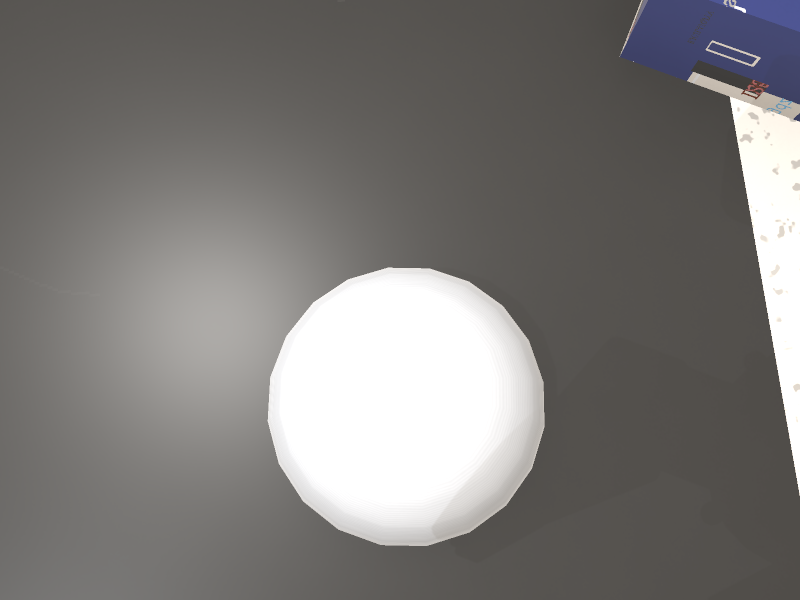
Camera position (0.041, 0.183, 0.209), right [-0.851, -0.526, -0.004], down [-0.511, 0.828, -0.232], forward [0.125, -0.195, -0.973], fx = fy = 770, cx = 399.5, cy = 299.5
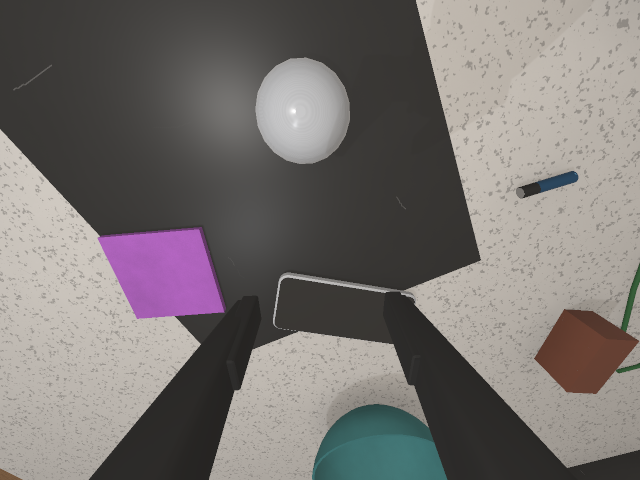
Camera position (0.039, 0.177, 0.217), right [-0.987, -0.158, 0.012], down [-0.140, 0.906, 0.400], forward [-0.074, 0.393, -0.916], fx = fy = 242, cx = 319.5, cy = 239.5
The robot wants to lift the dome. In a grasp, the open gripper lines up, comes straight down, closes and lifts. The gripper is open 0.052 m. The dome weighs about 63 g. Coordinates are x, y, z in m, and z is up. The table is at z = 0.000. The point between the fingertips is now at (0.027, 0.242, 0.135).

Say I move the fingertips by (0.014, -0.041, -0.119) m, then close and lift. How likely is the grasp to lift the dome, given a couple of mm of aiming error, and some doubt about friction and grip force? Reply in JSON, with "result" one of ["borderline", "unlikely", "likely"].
{"result": "unlikely"}

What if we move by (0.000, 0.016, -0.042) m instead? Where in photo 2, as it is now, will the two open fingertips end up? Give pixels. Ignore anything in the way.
(273, 283) and (358, 280)

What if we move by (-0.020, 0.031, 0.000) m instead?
(298, 364) and (407, 360)

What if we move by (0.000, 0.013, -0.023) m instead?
(268, 297) and (366, 294)

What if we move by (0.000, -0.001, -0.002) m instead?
(261, 301) and (382, 298)

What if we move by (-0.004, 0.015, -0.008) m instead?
(270, 322) and (379, 319)

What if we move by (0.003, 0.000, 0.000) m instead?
(252, 306) and (376, 303)

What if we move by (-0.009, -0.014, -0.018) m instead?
(288, 260) and (400, 257)
